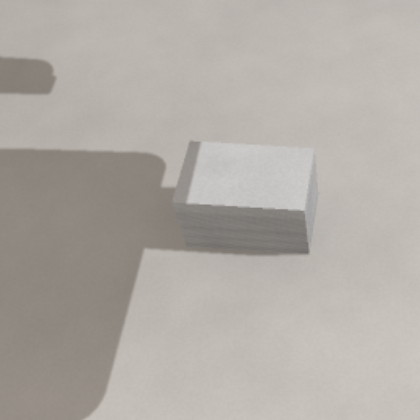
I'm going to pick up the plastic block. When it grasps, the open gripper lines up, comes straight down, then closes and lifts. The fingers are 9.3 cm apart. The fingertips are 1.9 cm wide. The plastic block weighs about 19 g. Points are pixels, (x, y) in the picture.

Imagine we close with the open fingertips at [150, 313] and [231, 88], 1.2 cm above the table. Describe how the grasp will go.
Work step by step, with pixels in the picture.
Way in: clear.
The fingers overlap it by 1.0 cm from their tips.
Width at the pads: 2.4 cm
Once gripped, the pads press on it head-on.
Weight: about 19 g
Center of mass: [249, 198], 1.6 cm horizontally from the middle of where it's gripped
The pads can hold that.
Answer: It's held firmly, and lifts cleanly.
